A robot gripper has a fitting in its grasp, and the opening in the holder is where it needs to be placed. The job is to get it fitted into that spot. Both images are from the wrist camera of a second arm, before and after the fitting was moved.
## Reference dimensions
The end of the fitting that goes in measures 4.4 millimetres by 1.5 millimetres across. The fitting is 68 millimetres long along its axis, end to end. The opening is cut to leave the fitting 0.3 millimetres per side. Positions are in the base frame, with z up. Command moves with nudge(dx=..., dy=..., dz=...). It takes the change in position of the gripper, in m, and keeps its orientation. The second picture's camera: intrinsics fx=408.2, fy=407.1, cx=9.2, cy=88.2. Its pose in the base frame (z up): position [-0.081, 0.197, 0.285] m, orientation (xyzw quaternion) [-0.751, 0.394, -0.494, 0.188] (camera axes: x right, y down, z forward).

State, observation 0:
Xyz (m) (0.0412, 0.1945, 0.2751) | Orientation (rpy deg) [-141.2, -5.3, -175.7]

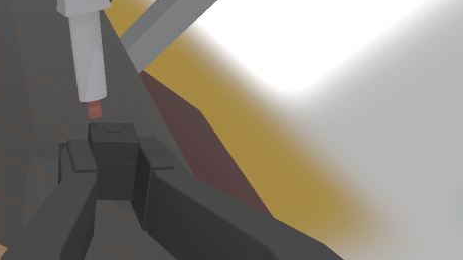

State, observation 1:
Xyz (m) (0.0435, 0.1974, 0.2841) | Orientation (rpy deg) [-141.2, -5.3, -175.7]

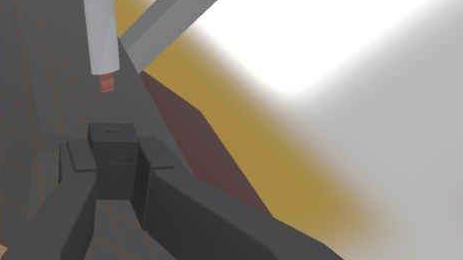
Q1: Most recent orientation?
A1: [-141.2, -5.3, -175.7]
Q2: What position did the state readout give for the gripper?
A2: (0.0435, 0.1974, 0.2841)
